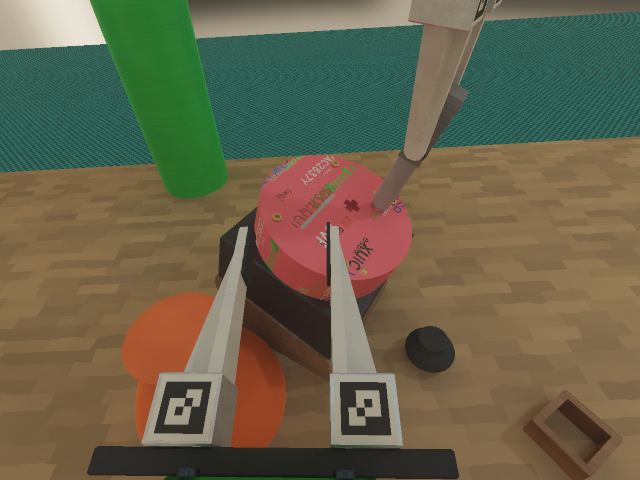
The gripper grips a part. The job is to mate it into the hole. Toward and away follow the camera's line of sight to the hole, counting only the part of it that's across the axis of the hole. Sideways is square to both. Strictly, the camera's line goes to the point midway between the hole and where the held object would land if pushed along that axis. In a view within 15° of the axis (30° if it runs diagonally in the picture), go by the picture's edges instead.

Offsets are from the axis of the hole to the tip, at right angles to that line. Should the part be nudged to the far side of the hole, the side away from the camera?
No
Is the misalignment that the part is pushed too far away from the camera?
Yes
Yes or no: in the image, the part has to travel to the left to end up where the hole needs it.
Yes
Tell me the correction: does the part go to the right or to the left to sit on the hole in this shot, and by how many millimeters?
To the left, 13.5 millimeters
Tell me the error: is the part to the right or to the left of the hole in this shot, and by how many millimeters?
To the right, 13.5 millimeters
